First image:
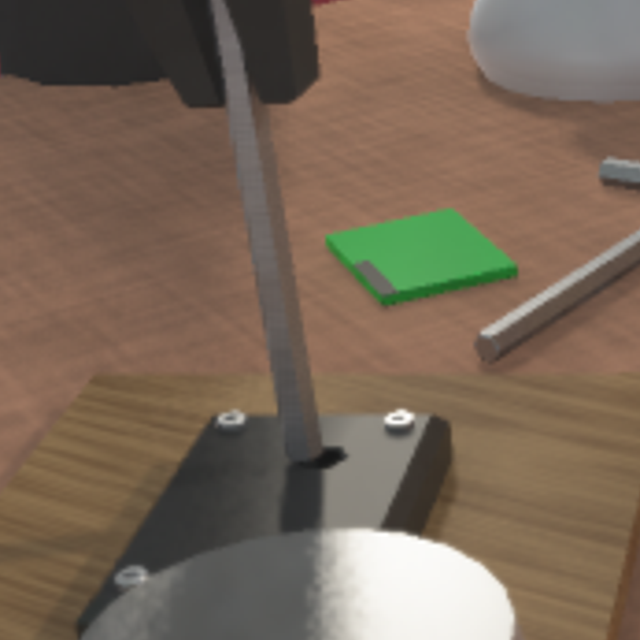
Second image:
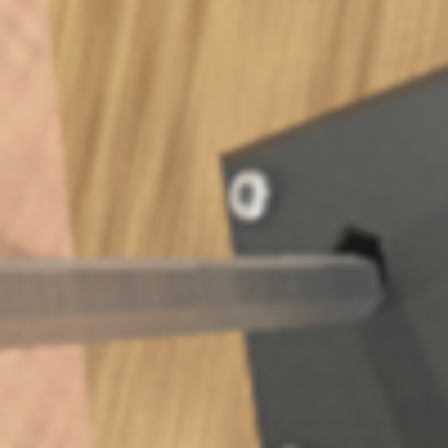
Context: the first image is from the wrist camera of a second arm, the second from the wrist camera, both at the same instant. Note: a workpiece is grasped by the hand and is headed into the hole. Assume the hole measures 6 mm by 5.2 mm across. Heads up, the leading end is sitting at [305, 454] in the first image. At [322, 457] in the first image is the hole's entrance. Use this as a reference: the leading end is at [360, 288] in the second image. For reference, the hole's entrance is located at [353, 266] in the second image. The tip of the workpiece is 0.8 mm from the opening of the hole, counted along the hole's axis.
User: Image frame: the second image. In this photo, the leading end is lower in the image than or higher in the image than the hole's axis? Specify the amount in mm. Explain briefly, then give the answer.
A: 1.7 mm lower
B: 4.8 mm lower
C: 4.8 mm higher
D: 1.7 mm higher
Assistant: Leading end at [360, 288], hole at [353, 266]
Gap along the axis ≈ 0.8 mm
Pushed straight in, it lands at [366, 288]
Its miss has a component of 21.6 px down in the image
Scale that way ≈ 12.77 px/mm
Offset = 21.6 / 12.77 = 1.7 mm
Answer: A
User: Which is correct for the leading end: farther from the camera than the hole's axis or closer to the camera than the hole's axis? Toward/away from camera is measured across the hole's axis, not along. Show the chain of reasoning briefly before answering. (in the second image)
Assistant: The second image: leading end at [360, 288], hole at [353, 266]
The first image: leading end at [305, 454], hole at [322, 457]
Let g be the gap along the axis, d the offset away from the second image's camera, and s the offset downward in the second image
s ≈ 1.7 mm
In the second image it looks -0.6 mm out along the axis: 0.63 g + 0.78 d - 0.01 s = -0.6
In the first image it looks 0.6 mm out along the axis: 0.9 g + 0.38 d + 0.24 s = 0.6
Solving: g = 0.8 mm, d = -1.4 mm
Answer: Closer
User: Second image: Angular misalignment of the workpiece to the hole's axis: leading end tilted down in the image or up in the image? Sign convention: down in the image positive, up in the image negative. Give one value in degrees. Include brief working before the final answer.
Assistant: Leading end at [360, 288]
20 mm back along its center line: [164, 296]
If it were straight, that would be at [163, 285]
The difference has a component of 11.3 px down in the image
At about 15.86 px/mm, that's 11.3 / 15.86 = 0.7 mm
Its tail end leans asin(0.7 / 20) = 2° that way, so its leading end points up in the image
Answer: -2
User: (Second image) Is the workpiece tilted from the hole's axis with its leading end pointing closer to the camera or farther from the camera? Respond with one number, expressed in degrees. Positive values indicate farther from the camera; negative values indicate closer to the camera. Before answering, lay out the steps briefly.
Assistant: If it were straight, the workpiece would be seen about 39° from end-on
It's seen about 38° from end-on
Its tail end leans 39 - 38 = 1° closer to the camera, so its leading end points farther from the camera
Answer: +1
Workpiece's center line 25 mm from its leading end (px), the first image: [274, 275]
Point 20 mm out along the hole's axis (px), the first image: [304, 314]
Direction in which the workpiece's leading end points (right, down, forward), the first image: [0.11, 0.92, 0.37]
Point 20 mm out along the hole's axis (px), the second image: [159, 258]
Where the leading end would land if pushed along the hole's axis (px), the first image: [305, 460]
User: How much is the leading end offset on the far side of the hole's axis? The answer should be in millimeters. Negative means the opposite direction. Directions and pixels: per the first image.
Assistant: -0.3
